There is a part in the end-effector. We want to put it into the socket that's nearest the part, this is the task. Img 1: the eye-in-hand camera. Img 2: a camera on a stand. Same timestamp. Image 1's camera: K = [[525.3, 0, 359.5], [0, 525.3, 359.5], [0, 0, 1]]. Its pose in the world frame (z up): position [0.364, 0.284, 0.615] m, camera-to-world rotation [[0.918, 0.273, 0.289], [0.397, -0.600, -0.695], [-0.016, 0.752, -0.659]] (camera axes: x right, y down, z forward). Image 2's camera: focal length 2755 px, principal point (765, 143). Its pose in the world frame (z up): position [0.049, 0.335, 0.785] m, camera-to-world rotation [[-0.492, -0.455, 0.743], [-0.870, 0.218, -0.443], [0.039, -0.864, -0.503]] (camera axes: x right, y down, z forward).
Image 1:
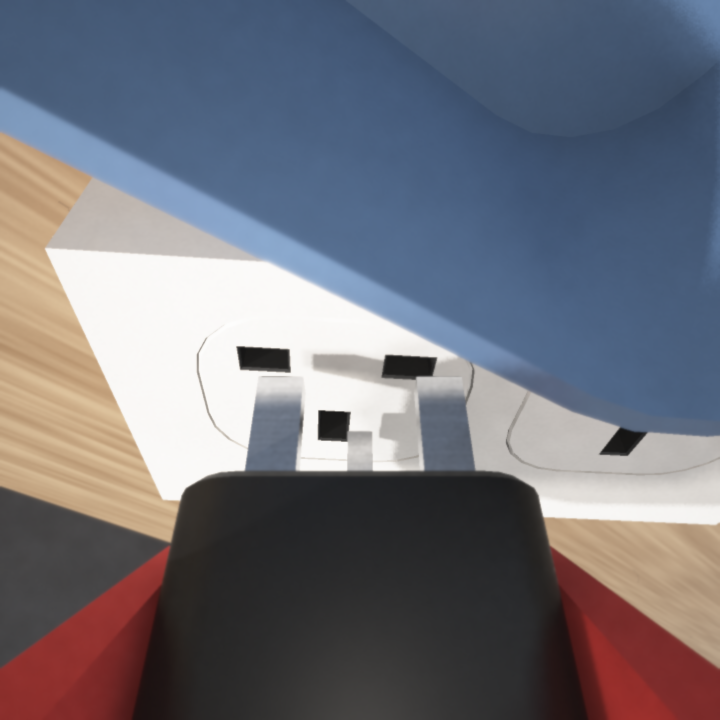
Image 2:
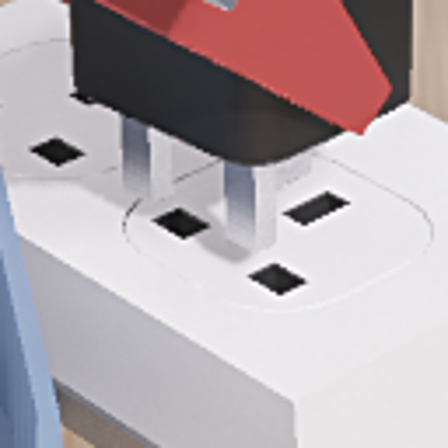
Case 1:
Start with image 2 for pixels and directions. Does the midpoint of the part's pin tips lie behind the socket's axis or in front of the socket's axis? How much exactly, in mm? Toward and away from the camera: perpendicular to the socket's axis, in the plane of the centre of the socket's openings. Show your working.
Image 2: tip at (246, 196), socket at (278, 226)
Image 1: tip at (359, 417), socket at (334, 401)
Let g be the gap along the axis, d the offset away from image 2's camera, and s the offset to the right in image 2
s ≈ -4.4 mm
In image 2 it looks 4.9 mm out along the axis: 0.85 g + 0.53 d = 4.9
In image 1 it looks 4.1 mm across the axis (right is positive): 0.79 d - 0.62 s = 4.1
Solving: g = 4.7 mm, d = 1.7 mm
So: 1.7 mm behind
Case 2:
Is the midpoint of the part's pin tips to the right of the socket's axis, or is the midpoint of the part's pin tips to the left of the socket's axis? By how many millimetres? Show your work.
Tip at (246, 196), socket at (278, 226)
Gap along the axis ≈ 4.6 mm
Pushed straight in, it lands at (248, 222)
Its miss has a component of 29.4 px to the left
Scale that way ≈ 6.74 px/mm
Offset = 29.4 / 6.74 = 4.4 mm
So: 4.4 mm left
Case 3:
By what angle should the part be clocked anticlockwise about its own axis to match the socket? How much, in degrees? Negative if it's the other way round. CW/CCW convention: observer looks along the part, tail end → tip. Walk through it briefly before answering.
Across its tip, its midline runs from (189, 223) to (302, 170)
Matched to the socket, that would run from (185, 221) to (305, 172)
So it's rolled about 4° anticlockwise
So: -4
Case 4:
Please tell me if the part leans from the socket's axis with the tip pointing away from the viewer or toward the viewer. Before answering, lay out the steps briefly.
If it were straight, the part would be seen about 59° from end-on
It's seen about 62° from end-on
Its tail end leans 62 - 59 = 3° away from the viewer, so its tip points toward the viewer
So: toward
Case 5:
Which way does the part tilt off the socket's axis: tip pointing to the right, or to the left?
left
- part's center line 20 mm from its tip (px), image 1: (359, 545)
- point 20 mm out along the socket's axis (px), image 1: (328, 515)
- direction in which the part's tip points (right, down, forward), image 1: [0.00, -0.79, 0.62]
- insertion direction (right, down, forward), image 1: [0.02, -0.75, 0.66]
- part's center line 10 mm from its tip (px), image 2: (245, 137)
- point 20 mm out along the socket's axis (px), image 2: (271, 112)
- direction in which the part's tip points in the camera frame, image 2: [-0.06, 0.89, 0.45]
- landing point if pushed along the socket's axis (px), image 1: (360, 393)
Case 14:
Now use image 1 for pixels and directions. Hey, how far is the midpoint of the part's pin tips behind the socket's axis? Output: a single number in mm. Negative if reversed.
-2.2
